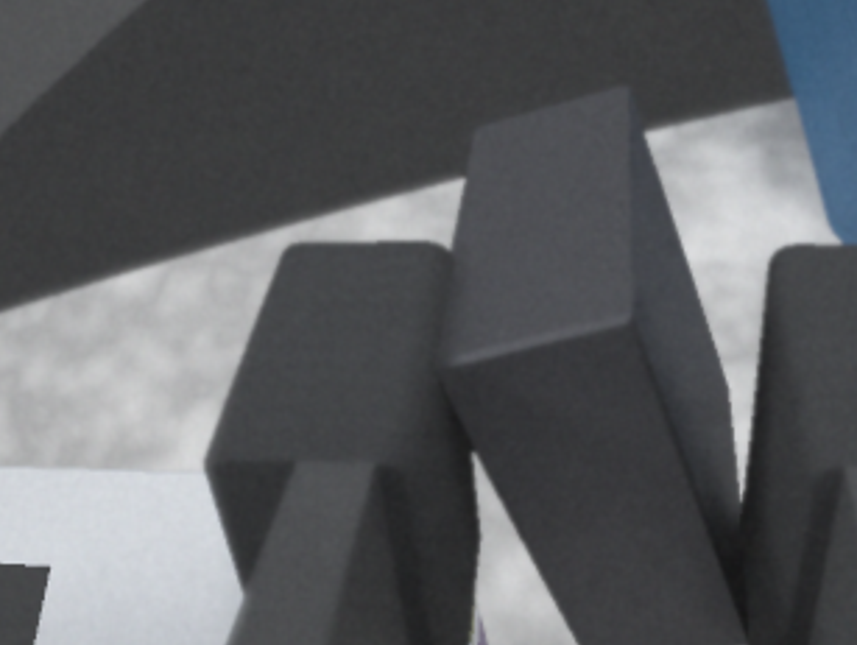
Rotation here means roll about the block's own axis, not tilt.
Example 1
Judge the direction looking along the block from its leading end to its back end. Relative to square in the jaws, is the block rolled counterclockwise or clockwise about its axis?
clockwise
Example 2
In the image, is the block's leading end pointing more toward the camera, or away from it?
away
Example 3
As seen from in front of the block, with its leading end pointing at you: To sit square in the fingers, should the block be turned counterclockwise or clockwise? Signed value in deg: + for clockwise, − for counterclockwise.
-18
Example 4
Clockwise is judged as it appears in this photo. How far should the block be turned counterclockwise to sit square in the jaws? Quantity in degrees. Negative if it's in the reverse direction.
-18
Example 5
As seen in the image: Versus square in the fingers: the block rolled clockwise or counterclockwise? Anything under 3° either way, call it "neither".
counterclockwise
